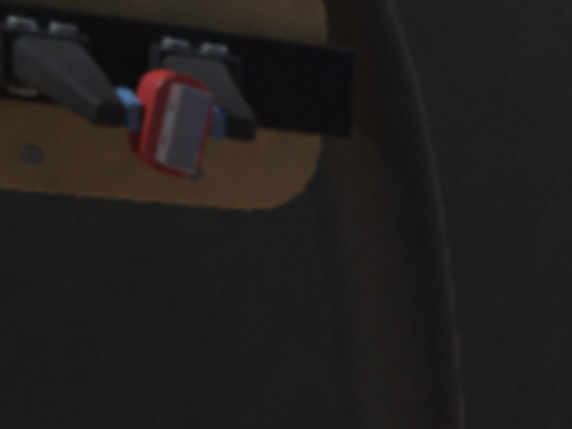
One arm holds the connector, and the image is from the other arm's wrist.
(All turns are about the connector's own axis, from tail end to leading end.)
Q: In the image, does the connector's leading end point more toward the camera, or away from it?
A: toward
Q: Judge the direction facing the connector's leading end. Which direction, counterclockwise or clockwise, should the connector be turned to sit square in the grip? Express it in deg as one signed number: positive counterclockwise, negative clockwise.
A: 12
